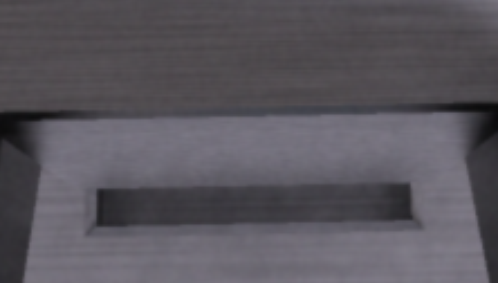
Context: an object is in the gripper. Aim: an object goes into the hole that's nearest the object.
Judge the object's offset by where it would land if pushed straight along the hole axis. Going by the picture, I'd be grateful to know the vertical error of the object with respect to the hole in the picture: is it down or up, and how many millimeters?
Up, 0.8 mm

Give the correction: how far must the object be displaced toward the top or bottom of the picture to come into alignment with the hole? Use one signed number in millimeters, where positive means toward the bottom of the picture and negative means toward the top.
+0.8 mm
